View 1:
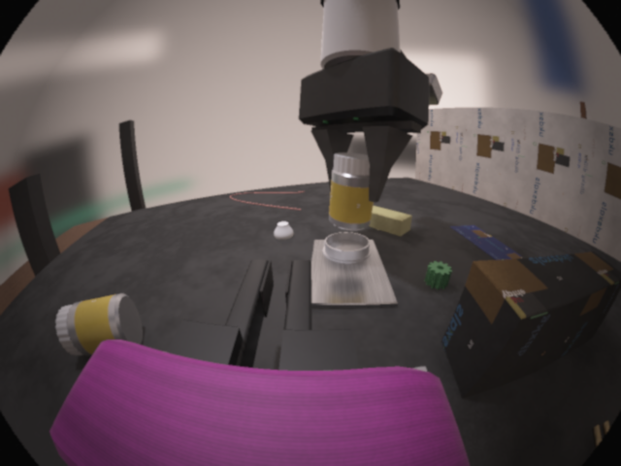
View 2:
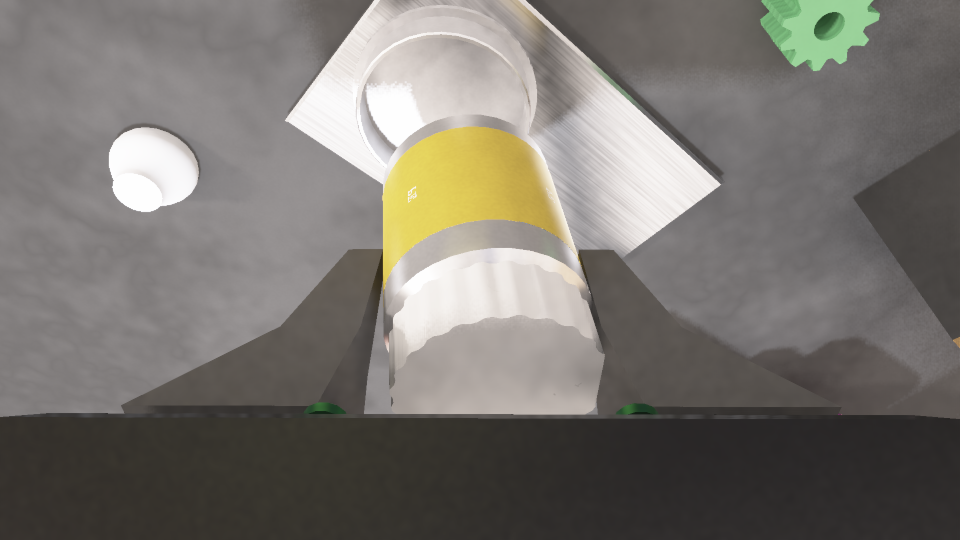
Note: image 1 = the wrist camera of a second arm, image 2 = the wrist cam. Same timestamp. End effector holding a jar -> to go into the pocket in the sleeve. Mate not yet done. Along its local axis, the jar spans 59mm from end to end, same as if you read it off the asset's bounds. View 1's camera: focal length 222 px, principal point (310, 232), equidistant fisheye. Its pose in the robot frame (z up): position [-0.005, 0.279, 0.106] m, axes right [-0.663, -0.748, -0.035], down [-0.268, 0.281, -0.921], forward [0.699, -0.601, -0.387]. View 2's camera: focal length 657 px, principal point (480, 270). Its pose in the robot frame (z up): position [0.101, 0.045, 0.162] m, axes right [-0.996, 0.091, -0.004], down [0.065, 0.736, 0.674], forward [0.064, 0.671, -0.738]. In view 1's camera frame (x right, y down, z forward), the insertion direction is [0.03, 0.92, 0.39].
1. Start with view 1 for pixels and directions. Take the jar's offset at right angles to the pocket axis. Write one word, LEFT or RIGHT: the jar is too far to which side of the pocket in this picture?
RIGHT
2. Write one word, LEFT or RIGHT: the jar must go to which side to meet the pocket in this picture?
LEFT
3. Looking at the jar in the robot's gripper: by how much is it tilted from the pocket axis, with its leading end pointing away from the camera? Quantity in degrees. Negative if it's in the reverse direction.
4
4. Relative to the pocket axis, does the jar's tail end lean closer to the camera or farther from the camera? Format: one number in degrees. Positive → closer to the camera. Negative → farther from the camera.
4
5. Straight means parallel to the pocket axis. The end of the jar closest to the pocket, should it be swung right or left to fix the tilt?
It should be swung right.
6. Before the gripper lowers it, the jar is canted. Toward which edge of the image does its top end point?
Right
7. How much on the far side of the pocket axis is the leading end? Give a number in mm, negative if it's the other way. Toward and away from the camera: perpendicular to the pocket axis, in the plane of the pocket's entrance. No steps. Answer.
-7.2
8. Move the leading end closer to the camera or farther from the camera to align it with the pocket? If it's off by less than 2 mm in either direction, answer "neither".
Farther
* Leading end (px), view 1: (349, 221)
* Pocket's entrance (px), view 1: (347, 240)
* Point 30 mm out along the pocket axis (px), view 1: (348, 211)
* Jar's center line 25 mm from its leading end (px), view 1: (352, 195)
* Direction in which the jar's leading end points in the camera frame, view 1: [-0.03, 0.88, 0.47]
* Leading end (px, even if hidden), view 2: (465, 183)
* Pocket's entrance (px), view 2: (443, 118)
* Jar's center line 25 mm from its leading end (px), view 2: (477, 255)
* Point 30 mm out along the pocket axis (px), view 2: (437, 188)
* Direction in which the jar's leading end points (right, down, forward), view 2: [-0.11, -0.67, 0.74]
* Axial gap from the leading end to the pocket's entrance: 22.0 mm
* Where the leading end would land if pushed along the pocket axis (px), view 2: (467, 133)
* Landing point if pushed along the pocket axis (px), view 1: (348, 244)
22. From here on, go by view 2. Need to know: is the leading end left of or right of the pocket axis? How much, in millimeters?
6.3 mm right
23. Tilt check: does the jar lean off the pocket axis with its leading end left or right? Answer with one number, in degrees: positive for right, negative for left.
-7
